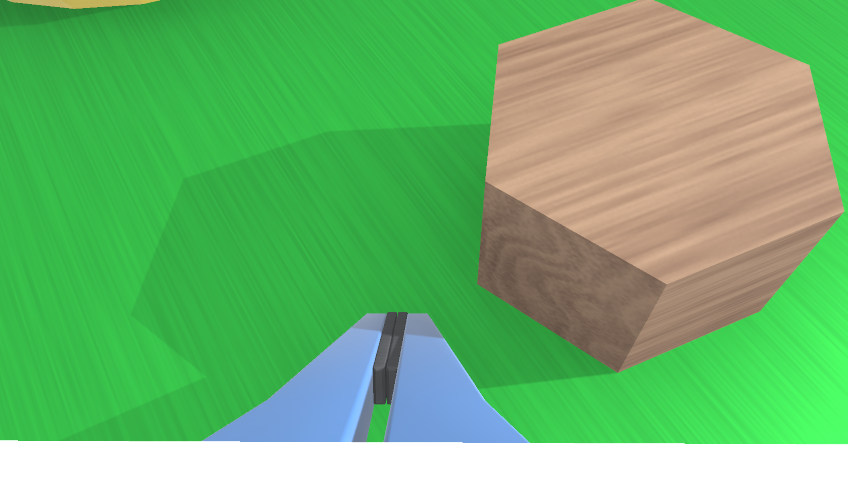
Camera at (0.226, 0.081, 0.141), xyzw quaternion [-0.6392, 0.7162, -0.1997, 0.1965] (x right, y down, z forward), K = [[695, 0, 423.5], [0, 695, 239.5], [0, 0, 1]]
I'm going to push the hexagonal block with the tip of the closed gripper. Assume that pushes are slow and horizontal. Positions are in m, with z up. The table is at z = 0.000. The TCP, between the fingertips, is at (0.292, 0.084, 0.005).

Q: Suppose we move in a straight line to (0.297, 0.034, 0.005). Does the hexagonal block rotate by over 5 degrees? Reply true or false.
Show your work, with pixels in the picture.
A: The push goes from (397, 326) to (619, 282).
In the picture, it goes mostly right.
The center of mass is at (632, 181). Projected to the push's height, it's at (618, 219).
The push's line passes below the center of mass.
Pushing right, below the center of mass, turns it counterclockwise.
Answer: true
